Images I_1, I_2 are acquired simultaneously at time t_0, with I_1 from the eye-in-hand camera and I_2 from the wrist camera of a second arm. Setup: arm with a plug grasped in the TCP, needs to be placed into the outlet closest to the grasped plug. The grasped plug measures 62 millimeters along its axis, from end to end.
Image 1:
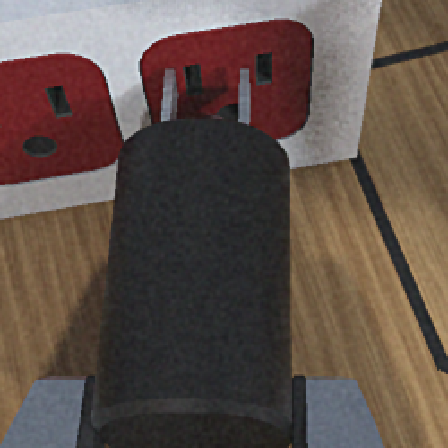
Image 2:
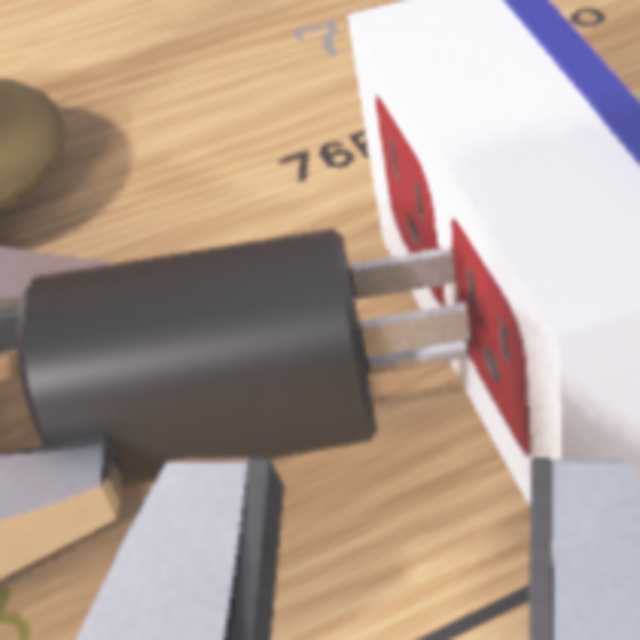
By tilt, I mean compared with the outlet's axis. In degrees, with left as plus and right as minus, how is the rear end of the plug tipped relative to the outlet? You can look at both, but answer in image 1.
+12°

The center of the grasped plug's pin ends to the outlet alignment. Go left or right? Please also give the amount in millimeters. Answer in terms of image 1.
right, 3.7 mm

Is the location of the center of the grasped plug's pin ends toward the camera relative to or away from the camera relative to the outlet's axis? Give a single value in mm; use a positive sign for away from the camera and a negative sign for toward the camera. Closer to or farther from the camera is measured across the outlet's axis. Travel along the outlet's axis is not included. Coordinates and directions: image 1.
-2.6

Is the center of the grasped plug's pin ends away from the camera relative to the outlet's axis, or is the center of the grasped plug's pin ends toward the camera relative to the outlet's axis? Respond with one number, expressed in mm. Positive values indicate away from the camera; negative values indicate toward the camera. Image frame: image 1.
-2.6
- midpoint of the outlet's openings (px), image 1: (230, 94)
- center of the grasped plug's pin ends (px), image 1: (210, 99)
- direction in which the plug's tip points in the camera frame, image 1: [0.00, -0.90, 0.43]
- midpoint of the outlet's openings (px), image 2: (489, 338)
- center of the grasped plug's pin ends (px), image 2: (464, 316)
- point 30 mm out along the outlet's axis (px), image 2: (302, 400)
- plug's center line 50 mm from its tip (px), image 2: (136, 373)
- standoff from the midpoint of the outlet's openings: 2.5 mm
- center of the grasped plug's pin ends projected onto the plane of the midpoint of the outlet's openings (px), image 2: (479, 311)
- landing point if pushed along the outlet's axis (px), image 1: (208, 89)

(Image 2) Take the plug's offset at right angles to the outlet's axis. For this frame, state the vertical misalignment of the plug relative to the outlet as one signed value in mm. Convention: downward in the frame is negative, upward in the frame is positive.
+4.4 mm

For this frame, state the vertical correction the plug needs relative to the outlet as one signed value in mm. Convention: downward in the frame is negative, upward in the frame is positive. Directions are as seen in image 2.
-4.4 mm
